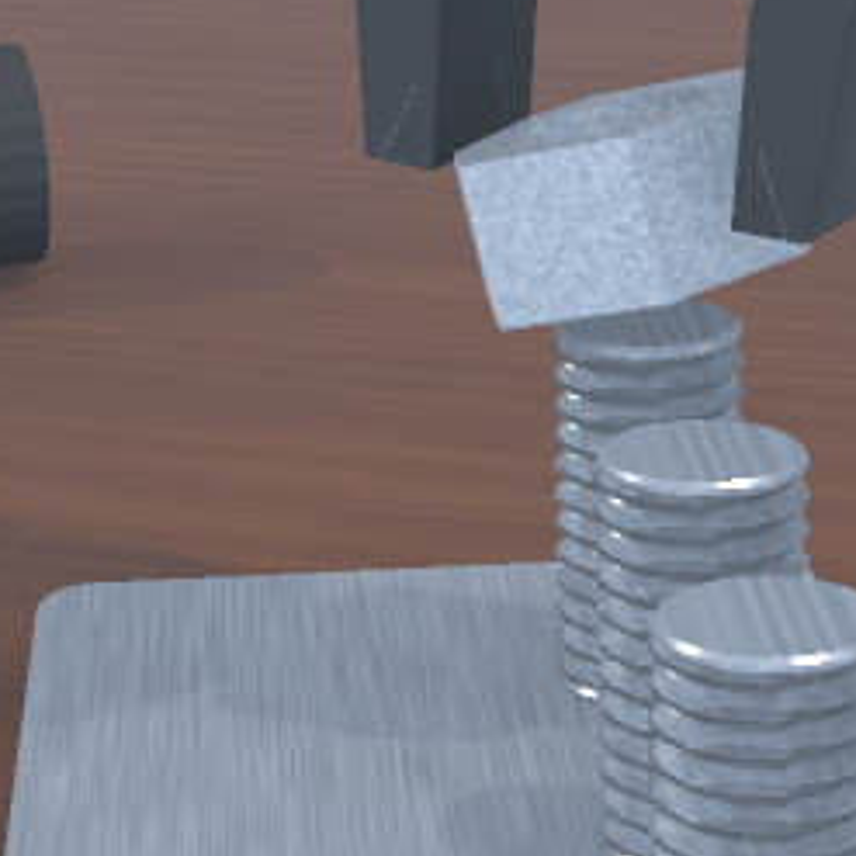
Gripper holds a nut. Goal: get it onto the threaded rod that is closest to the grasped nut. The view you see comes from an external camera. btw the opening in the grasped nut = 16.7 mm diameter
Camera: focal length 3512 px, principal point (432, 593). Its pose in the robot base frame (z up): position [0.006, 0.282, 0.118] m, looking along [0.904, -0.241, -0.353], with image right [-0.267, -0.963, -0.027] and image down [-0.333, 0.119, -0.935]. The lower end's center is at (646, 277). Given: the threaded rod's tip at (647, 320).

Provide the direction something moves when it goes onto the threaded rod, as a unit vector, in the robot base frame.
[0.00, 0.00, -1.00]
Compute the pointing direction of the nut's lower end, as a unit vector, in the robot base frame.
[-0.16, -0.18, -0.97]
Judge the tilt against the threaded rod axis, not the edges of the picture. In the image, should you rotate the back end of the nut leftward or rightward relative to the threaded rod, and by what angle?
Rightward, 13°
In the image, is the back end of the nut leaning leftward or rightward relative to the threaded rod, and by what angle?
Leftward, 13°
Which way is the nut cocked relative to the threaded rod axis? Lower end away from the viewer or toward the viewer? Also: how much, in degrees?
5° toward
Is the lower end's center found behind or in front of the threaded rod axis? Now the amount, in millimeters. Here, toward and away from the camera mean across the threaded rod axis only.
0 mm
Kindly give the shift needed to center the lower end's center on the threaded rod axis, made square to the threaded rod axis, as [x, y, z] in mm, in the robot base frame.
[-0.2, 0.0, 0.0]
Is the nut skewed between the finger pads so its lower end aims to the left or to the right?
Right
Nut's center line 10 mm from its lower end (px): (618, 158)
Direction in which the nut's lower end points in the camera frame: [0.25, 0.94, 0.24]
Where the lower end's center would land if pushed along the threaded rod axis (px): (646, 320)
